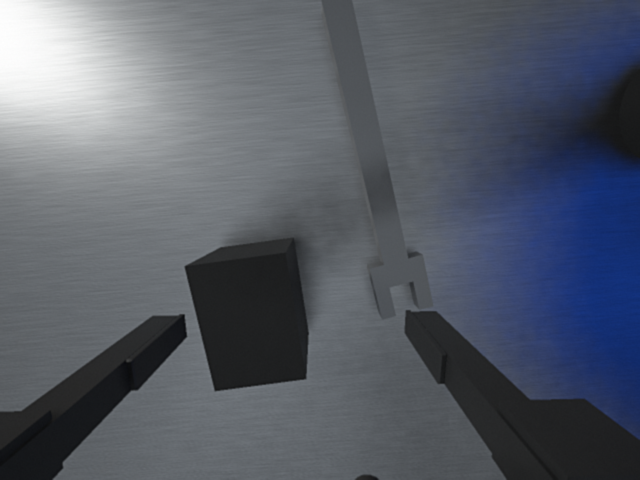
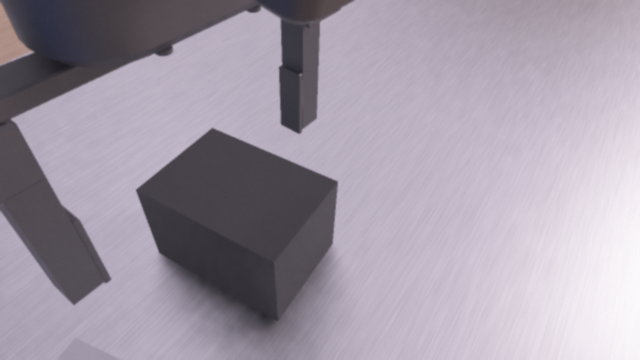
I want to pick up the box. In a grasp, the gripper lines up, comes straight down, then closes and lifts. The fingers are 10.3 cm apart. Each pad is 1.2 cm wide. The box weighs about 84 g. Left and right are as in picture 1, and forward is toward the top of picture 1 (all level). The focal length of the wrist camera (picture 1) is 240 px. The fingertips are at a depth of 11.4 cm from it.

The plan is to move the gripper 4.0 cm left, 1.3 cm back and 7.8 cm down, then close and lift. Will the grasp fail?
No.

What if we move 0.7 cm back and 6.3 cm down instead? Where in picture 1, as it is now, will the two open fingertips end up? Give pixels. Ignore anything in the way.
(233, 289) and (373, 287)

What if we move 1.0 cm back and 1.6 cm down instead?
(203, 326) and (392, 323)
